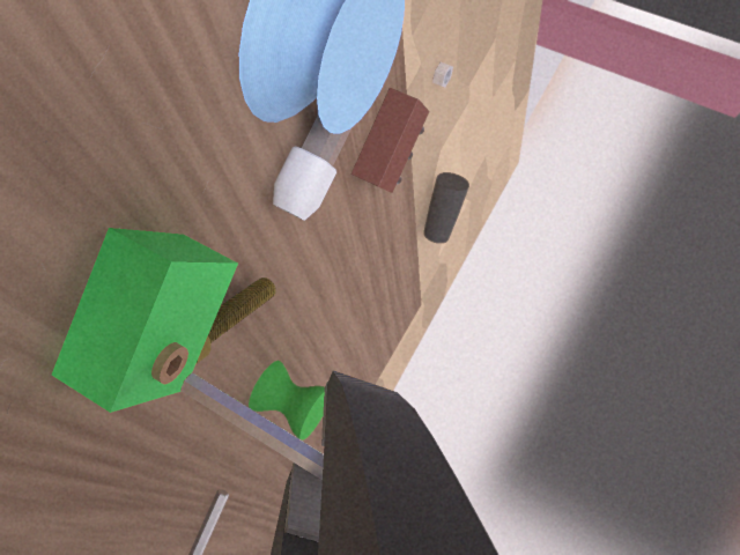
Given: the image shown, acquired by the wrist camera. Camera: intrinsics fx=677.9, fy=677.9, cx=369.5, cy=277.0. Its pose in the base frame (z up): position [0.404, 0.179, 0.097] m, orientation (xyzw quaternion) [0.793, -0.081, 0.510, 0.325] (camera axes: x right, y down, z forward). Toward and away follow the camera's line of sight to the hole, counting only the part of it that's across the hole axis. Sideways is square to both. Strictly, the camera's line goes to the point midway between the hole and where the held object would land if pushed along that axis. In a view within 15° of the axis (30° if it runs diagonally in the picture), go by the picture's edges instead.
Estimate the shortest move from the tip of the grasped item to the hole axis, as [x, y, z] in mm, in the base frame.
[3.8, -2.3, 0.0]
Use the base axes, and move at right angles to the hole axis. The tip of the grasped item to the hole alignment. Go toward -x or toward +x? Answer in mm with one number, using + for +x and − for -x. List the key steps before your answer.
Move toward the bottom of the picture ≈ -1.7 mm, along [-0.81, -0.59, 0.00]
Move further from the camera ≈ 4.1 mm, along [0.59, -0.81, 0.00]
x: -1.7 × -0.81 + 4.1 × 0.59 = 3.8 mm
Final answer: 3.8
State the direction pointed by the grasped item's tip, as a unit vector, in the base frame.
[-0.03, 0.07, -1.00]
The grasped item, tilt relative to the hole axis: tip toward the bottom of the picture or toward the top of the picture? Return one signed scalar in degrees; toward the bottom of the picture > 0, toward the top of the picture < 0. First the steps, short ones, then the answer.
Tip at (187,381)
30 mm back along its center line: (293,448)
If it were straight, that would be at (293,445)
The difference has a component of 2.4 px toward the bottom of the picture
At about 4.61 px/mm, that's 2.4 / 4.61 = 0.5 mm
Its tail end leans asin(0.5 / 30) = 1° that way, so its tip points toward the top of the picture
Final answer: -1
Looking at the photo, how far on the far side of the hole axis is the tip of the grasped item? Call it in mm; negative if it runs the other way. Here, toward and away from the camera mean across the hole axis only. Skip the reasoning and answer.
-4.1
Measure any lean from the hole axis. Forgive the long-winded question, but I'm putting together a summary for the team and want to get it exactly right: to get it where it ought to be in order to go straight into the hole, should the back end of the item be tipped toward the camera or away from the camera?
Toward
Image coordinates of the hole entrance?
(174,365)
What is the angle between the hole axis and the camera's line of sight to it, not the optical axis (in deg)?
64
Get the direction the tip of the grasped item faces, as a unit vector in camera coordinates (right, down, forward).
[-0.86, -0.47, 0.20]
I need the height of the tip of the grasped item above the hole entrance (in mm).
7.1
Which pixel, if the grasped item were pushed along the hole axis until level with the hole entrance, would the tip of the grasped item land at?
(163,367)
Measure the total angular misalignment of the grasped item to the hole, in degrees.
4
